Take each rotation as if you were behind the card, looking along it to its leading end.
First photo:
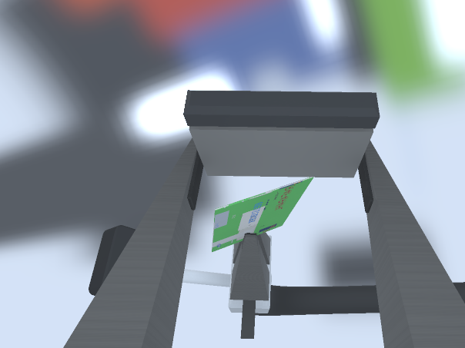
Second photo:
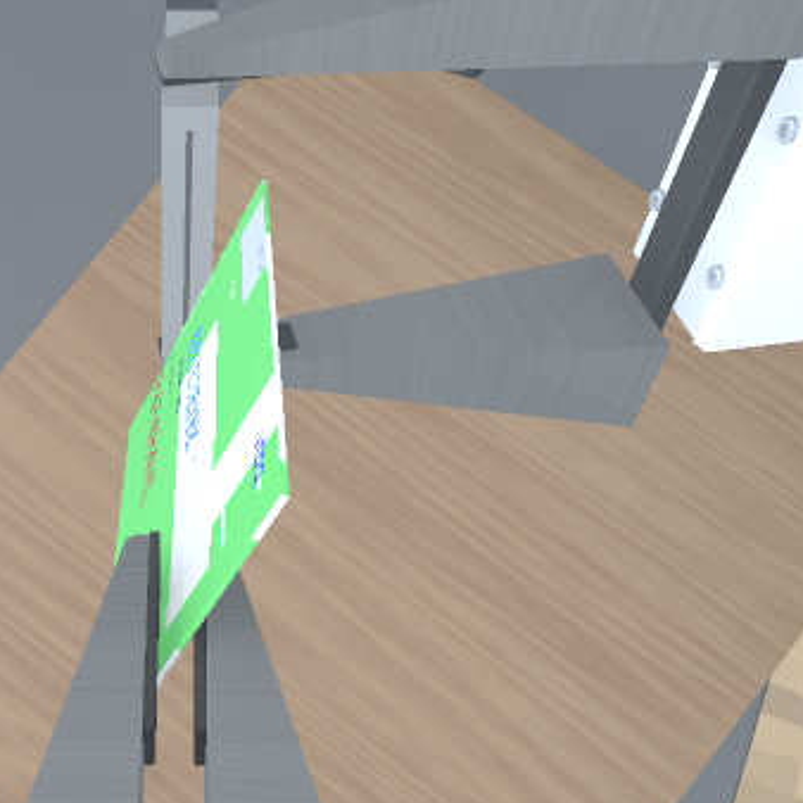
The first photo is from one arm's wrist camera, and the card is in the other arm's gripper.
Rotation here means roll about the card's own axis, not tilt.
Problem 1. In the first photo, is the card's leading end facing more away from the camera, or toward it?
Toward
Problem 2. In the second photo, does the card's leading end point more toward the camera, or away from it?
Away
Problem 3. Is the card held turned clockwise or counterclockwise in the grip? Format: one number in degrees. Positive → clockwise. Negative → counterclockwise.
25
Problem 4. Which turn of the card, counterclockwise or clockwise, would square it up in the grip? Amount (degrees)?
Counterclockwise, 25 degrees
